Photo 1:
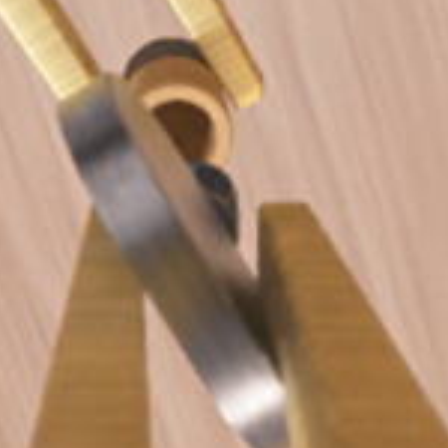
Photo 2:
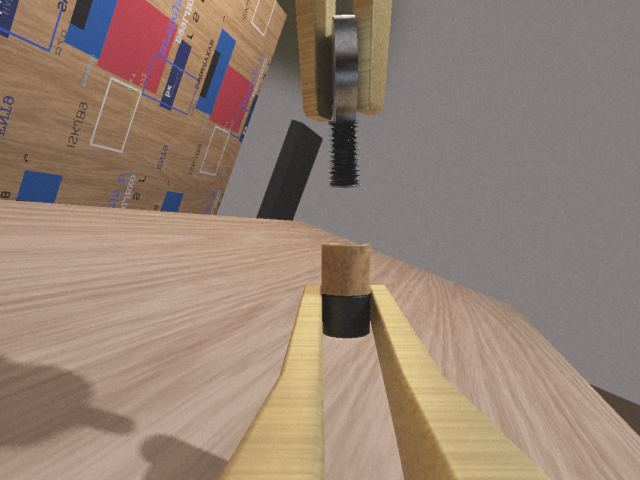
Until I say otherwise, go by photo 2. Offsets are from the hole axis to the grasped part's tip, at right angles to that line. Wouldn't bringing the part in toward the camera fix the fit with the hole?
Yes

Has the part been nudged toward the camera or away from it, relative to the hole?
Away from it

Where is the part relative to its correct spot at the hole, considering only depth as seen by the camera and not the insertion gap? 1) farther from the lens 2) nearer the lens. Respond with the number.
1

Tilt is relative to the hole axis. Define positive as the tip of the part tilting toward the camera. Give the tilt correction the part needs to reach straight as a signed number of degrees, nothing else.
11
